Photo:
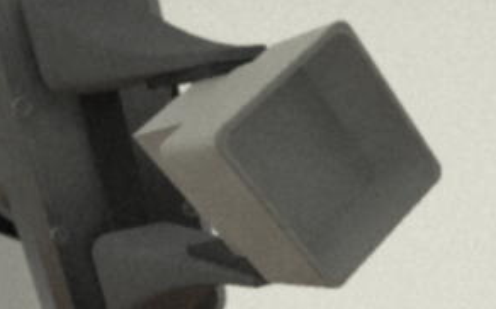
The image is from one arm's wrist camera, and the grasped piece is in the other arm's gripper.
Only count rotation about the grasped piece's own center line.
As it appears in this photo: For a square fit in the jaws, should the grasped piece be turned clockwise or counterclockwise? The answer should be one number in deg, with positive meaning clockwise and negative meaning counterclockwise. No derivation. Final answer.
29
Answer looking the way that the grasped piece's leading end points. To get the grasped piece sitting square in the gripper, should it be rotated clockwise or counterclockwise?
Counterclockwise
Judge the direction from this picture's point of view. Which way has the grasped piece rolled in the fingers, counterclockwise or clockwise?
Counterclockwise
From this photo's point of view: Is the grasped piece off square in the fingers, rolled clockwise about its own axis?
No
